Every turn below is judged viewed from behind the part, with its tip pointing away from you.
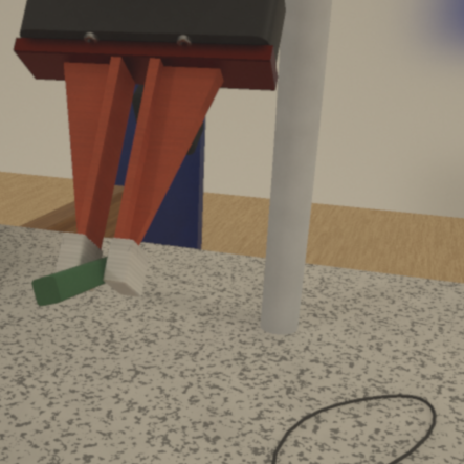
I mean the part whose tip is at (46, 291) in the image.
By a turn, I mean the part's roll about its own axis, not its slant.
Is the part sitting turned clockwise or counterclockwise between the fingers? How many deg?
Clockwise, 17 deg
